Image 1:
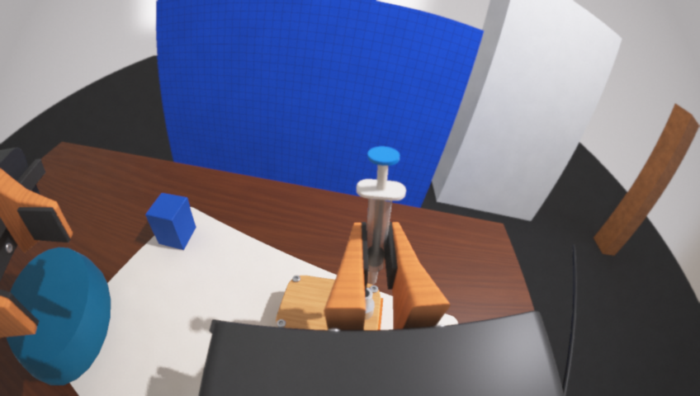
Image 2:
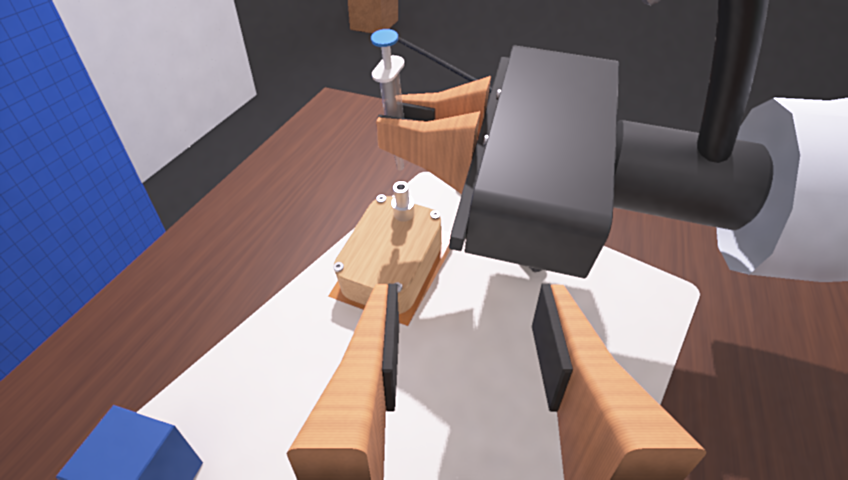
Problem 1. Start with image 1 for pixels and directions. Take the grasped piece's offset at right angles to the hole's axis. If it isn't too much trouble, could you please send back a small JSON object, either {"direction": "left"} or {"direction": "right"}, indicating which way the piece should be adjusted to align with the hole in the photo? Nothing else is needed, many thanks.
{"direction": "left"}
